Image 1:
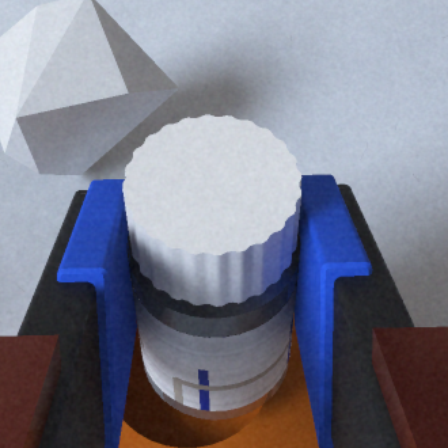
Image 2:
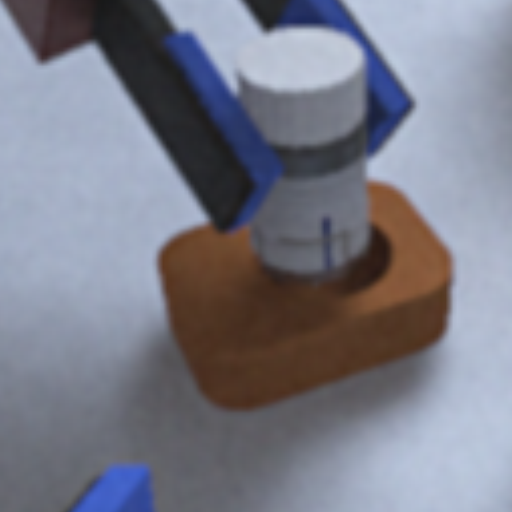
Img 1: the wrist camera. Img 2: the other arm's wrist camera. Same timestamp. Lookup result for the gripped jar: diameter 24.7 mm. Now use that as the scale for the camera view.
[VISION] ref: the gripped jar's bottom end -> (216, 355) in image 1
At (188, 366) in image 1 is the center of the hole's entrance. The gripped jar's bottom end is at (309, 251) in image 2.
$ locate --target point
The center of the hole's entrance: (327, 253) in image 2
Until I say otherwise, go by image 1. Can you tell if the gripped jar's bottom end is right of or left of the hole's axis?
right

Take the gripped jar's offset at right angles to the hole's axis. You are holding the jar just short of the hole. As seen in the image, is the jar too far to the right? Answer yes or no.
Yes

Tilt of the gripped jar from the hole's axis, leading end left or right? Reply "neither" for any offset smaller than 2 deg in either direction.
neither

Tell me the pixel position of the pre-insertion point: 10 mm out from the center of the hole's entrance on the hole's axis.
(186, 338)

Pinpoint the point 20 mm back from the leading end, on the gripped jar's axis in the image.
(214, 292)

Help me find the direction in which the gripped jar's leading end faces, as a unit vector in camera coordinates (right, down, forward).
[0.02, 0.66, 0.75]

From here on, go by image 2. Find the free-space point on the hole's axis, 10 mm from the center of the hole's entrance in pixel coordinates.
(326, 218)

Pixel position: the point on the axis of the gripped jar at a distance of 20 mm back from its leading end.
(305, 176)

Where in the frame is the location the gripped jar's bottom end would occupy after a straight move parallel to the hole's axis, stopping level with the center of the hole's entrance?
(310, 263)

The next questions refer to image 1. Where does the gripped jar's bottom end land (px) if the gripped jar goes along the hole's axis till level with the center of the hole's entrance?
(216, 365)

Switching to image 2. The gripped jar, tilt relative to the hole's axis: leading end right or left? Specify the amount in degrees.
0.0 deg

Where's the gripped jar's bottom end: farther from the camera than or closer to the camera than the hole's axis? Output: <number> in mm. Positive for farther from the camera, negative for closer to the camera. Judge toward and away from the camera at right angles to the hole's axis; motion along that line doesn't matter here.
-3

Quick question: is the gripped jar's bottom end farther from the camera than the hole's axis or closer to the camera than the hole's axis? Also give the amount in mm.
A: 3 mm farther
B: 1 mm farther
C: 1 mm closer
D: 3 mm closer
D
